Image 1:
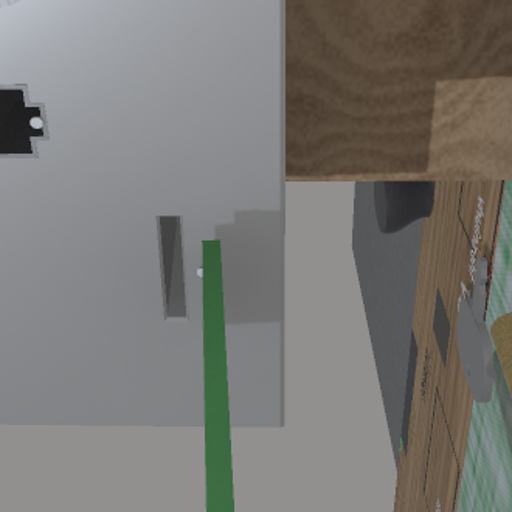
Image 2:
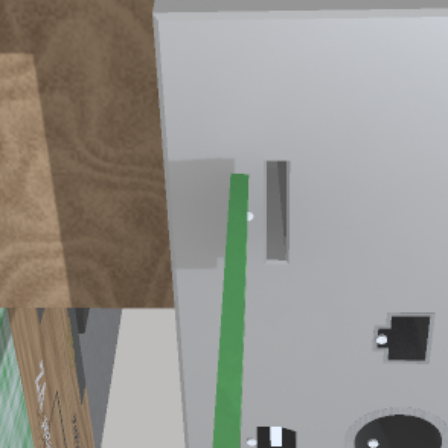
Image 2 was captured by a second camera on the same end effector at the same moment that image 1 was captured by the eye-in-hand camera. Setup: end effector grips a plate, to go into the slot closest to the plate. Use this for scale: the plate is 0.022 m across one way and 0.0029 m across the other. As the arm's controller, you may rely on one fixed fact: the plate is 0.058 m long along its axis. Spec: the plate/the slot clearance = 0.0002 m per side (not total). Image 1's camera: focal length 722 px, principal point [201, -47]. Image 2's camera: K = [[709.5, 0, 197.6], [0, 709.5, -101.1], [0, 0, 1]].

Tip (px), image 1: [211, 292]
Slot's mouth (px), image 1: [173, 270]
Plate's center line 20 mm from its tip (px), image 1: [215, 405]
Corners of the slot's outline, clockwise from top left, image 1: [159, 218], [179, 218], [186, 319], [167, 319]
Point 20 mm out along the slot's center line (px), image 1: [162, 379]
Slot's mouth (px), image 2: [276, 214]
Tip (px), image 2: [238, 223]
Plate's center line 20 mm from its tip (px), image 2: [233, 338]
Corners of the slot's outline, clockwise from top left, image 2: [266, 163], [286, 163], [286, 262], [267, 262]
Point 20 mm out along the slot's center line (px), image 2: [285, 322]
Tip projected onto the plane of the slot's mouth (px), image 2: [238, 208]
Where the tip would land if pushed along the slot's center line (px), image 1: [211, 276]
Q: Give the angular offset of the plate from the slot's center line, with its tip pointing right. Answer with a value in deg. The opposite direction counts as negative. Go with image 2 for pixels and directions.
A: 3
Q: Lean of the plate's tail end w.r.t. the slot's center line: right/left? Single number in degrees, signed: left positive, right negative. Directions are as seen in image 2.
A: 3
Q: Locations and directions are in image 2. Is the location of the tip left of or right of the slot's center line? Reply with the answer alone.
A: Left
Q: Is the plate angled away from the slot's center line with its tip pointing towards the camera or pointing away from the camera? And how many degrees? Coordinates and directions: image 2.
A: 1 deg towards
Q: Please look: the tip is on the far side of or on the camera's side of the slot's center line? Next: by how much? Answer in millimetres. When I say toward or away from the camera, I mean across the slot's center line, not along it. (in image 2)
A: 1.6 mm to the camera's side
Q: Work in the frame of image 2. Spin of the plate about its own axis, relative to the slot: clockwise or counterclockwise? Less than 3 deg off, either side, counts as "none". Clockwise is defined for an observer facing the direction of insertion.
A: none
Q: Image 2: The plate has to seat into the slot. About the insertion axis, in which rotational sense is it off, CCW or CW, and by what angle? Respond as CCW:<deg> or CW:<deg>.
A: CW:2
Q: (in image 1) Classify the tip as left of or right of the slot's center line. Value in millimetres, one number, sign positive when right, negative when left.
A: 6.6
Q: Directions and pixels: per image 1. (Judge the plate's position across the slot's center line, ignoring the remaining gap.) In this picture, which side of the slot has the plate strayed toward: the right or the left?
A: It has strayed toward the right.
